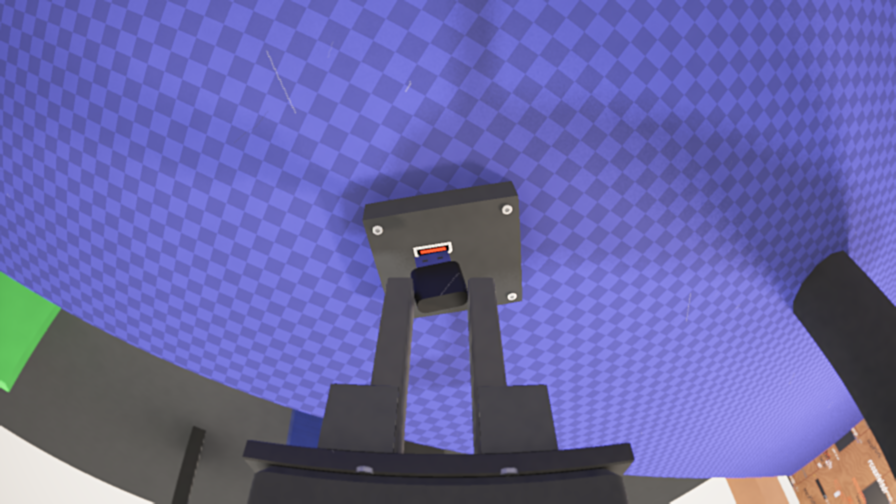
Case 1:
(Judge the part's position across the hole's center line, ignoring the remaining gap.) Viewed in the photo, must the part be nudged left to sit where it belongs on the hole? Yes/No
No

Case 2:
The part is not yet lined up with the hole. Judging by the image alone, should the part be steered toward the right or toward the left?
Toward the right

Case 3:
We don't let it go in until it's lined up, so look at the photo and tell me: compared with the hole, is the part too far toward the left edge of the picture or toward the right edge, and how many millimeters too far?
Toward the left edge, 0.8 mm

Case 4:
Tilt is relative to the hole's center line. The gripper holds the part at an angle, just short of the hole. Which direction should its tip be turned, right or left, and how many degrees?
Right, 5 degrees

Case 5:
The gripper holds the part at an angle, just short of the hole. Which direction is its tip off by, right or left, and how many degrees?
Left, 5 degrees

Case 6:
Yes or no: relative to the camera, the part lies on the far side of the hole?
No
